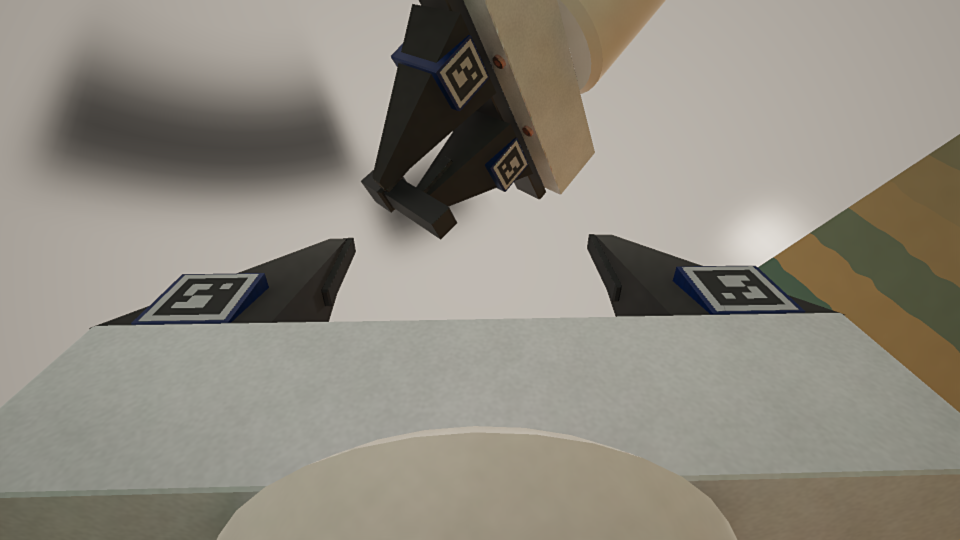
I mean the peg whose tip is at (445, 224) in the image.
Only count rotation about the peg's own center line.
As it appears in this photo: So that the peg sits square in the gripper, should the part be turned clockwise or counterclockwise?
Counterclockwise
